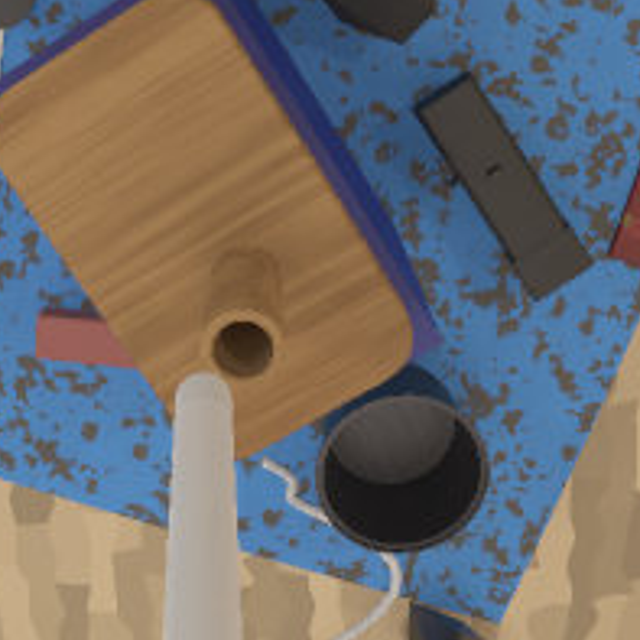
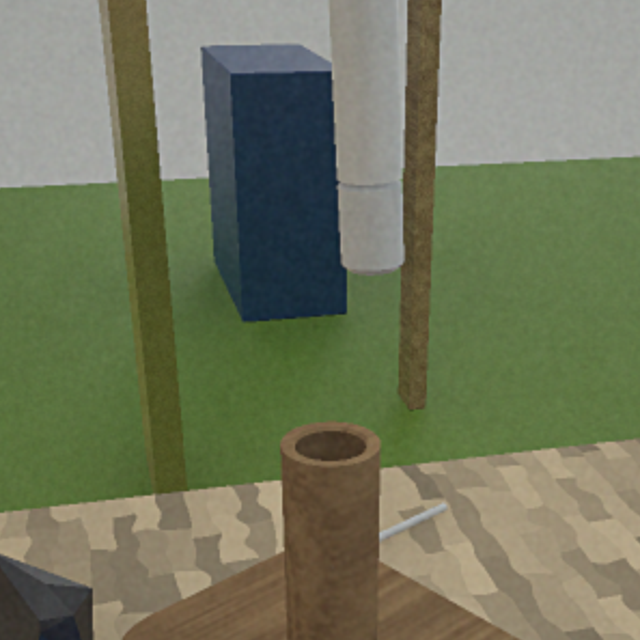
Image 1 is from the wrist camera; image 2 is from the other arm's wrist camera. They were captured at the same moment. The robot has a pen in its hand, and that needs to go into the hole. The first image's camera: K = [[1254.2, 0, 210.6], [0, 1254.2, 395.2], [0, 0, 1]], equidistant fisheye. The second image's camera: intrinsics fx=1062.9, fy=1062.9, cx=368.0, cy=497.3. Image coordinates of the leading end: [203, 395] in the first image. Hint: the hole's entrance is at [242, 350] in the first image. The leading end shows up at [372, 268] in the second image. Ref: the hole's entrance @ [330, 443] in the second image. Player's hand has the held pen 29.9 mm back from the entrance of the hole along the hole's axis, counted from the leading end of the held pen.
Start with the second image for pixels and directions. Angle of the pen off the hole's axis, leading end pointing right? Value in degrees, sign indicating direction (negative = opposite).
+2.6
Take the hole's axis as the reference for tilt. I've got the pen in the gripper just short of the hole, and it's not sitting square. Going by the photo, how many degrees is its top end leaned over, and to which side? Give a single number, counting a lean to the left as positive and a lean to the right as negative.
2.6°
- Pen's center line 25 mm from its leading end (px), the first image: [203, 462]
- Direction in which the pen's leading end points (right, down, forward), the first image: [0.00, -0.40, 0.92]
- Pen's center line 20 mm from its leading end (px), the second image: [367, 128]
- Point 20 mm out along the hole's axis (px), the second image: [329, 327]
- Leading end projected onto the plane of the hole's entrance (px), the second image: [370, 447]
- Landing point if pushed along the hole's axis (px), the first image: [210, 337]
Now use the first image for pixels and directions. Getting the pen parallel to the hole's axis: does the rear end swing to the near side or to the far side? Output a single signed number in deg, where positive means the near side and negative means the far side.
+1.3
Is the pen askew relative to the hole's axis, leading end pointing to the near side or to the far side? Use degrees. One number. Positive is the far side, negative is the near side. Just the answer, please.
-1.3
